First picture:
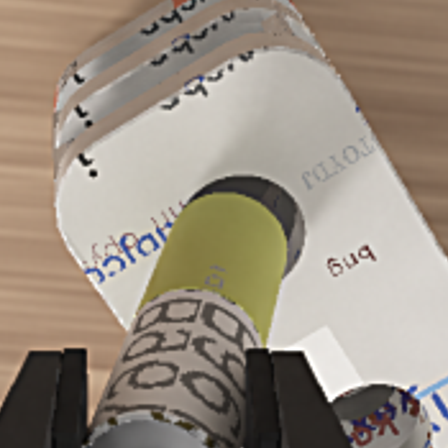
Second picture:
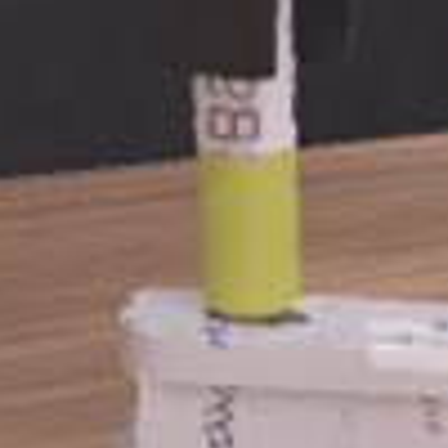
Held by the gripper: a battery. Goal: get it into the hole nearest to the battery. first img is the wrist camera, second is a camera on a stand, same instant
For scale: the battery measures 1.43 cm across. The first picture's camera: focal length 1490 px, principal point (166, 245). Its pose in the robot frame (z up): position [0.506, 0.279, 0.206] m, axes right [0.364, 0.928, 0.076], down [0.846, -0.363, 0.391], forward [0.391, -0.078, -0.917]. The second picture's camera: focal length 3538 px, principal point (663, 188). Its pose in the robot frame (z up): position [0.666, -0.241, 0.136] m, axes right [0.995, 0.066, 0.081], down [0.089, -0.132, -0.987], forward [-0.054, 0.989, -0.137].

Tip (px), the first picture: (228, 246)
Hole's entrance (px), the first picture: (240, 236)
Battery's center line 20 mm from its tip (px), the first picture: (202, 324)
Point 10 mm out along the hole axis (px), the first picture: (250, 270)
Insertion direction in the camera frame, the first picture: [-0.08, -0.39, 0.92]
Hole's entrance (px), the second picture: (256, 315)
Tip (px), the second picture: (251, 299)
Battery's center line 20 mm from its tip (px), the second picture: (247, 174)
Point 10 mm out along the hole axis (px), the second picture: (261, 249)
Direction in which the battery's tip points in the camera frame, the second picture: [-0.01, 0.93, 0.37]
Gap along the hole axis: 2.7 mm
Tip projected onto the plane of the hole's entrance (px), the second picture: (250, 317)
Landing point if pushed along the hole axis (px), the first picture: (225, 237)
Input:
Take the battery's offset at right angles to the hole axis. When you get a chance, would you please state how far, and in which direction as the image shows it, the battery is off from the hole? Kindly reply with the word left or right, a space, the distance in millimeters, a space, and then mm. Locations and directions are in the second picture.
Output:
left 0.9 mm
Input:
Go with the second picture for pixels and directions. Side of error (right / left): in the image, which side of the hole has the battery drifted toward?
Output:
Left
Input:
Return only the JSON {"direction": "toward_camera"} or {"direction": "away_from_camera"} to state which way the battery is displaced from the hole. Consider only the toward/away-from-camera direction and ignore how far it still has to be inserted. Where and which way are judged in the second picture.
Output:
{"direction": "toward_camera"}
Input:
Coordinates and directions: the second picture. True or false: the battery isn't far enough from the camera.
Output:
True
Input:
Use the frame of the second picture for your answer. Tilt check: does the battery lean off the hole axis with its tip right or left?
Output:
Right
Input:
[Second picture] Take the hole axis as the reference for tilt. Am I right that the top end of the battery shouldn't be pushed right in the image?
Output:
No
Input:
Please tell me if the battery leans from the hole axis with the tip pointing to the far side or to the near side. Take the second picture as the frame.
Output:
Far side
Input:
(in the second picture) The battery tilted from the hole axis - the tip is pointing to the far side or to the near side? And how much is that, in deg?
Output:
13 degrees to the far side
